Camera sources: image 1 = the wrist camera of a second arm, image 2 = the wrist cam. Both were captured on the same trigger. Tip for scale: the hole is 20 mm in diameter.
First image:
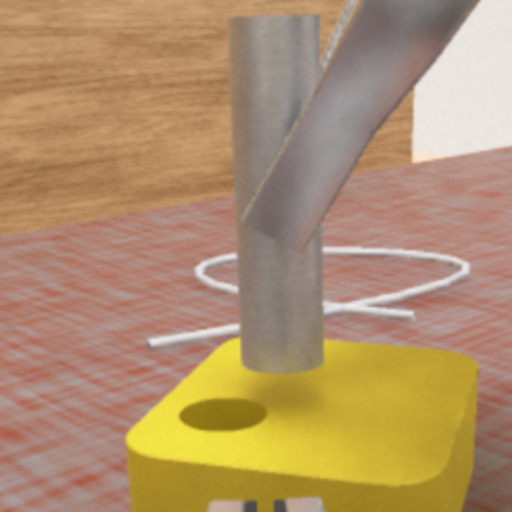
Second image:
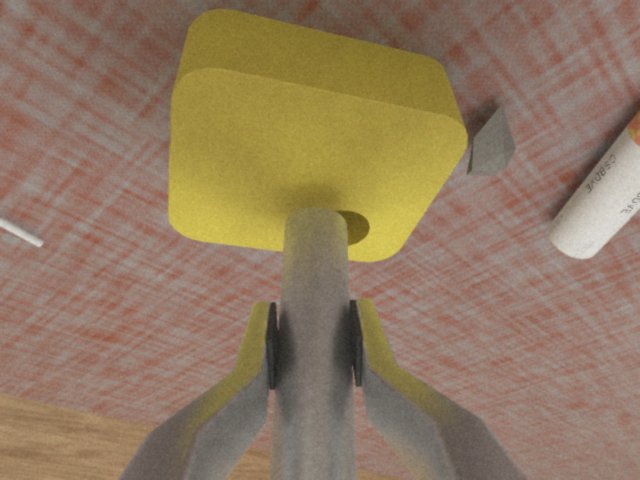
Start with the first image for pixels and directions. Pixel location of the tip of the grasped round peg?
(282, 361)

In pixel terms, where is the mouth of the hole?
(223, 414)

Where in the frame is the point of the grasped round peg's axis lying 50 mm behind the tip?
(276, 137)

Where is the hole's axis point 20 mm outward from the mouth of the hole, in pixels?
(220, 329)

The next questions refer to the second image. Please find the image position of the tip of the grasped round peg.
(315, 227)

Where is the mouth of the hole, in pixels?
(340, 229)

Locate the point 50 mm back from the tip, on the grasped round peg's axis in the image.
(314, 389)

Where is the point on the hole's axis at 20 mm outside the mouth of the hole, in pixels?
(344, 279)

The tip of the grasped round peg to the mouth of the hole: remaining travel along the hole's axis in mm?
9.5 mm

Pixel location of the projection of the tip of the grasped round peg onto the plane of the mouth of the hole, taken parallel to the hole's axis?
(314, 204)

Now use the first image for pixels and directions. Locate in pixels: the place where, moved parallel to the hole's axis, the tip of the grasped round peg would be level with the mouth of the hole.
(283, 399)

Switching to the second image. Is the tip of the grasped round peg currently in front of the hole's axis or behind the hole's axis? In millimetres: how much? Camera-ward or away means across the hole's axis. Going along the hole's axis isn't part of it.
in front, 13.6 mm

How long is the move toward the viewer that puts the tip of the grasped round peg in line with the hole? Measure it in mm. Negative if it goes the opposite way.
-13.6

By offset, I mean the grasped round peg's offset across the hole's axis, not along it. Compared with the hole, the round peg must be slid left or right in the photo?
Right

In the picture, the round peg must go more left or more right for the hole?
More right

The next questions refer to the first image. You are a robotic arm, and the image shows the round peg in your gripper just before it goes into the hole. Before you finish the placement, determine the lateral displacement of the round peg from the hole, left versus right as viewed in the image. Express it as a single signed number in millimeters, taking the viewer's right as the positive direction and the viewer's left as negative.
+13.7 mm

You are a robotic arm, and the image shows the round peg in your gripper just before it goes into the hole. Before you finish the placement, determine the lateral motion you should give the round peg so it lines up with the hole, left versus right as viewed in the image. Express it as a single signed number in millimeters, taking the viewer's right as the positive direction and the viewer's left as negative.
-13.7 mm
